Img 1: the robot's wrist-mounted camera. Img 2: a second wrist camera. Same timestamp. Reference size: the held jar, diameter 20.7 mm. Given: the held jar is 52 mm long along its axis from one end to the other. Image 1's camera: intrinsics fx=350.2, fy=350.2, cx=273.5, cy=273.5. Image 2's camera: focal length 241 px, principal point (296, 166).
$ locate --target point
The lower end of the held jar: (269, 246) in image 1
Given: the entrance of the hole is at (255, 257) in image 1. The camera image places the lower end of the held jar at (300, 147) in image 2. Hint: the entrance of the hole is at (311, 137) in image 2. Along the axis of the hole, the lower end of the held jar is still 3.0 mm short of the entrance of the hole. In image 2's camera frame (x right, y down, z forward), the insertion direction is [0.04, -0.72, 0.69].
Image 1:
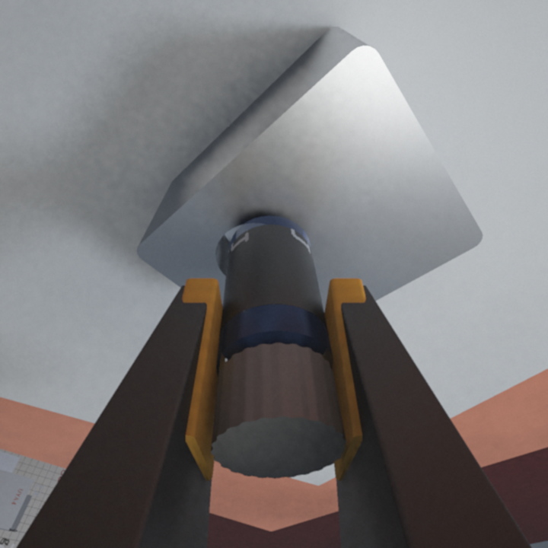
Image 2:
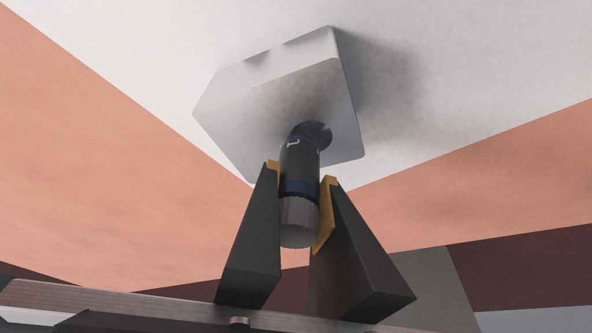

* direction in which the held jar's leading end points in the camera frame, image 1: [-0.04, -0.63, 0.77]

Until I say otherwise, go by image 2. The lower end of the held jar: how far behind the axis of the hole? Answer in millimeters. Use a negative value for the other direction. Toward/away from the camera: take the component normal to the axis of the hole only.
4.1

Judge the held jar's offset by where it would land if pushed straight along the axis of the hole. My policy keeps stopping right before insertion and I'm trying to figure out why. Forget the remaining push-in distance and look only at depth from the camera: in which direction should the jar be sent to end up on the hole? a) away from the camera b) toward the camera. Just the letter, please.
b
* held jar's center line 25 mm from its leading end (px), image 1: (272, 316)

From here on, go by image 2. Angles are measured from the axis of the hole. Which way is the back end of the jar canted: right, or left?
It's canted left.

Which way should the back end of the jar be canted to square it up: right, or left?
It should be canted right.
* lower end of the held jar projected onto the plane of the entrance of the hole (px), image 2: (300, 143)
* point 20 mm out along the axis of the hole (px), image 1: (252, 309)
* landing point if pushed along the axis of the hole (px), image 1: (269, 240)
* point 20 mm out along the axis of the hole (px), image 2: (311, 165)
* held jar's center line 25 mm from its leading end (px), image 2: (297, 183)
